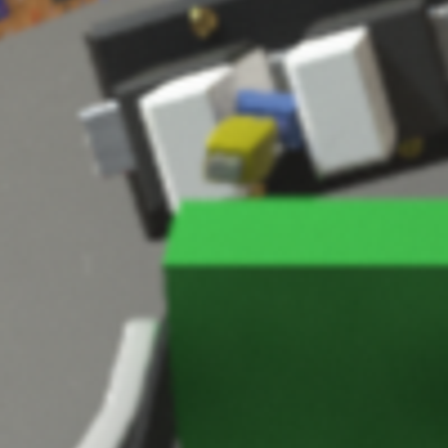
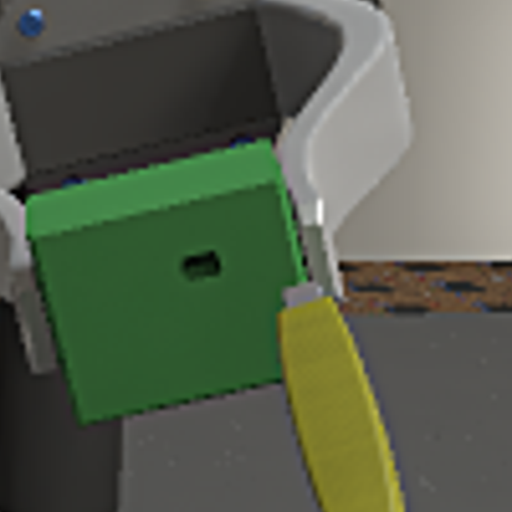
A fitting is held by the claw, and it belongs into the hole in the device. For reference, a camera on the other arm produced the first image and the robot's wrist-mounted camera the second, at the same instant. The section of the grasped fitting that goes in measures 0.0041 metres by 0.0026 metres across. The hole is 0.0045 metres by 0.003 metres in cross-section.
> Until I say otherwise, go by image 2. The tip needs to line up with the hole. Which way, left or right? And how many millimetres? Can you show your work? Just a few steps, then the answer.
Tip at (301, 293), hole at (201, 266)
Gap along the axis ≈ 21.5 mm
Pushed straight in, it lands at (278, 235)
Its miss has a component of 83.3 px right
Scale that way ≈ 8.56 px/mm
Offset = 83.3 / 8.56 = 9.7 mm
Final answer: left, 9.7 mm

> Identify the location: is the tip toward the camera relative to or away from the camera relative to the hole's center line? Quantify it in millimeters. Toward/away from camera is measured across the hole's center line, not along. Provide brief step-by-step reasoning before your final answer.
Image 2: tip at (301, 293), hole at (201, 266)
Image 1: tip at (221, 171), hole at (287, 265)
Let g be the gap along the axis, d the offset away from image 2's camera, and s the offset to the right in image 2
s ≈ 9.7 mm
In image 2 it looks 5.2 mm out along the axis: 0.31 g + 0.95 d - 0.07 s = 5.2
In image 1 it looks 10.7 mm out along the axis: 0.5 g - 0.87 d - 0.07 s = 10.7
Solving: g = 21.4 mm, d = -0.8 mm
Final answer: toward, 0.8 mm

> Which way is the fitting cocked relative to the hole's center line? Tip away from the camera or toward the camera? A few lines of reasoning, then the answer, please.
Tip at (301, 293)
30 mm back along its center line: (354, 485)
If it were straight, that would be at (344, 399)
The difference has a component of 91.4 px away from the camera
At about 10.19 px/mm, that's 91.4 / 10.19 = 9.0 mm
Its rear end leans asin(9.0 / 30) = 17° that way, so its tip points toward the camera
Final answer: toward
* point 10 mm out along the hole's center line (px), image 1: (292, 224)
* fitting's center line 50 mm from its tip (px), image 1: (264, 124)
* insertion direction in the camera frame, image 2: [0.06, -0.27, 0.96]
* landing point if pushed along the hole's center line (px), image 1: (203, 253)

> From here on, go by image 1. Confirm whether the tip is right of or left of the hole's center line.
left

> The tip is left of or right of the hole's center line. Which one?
left
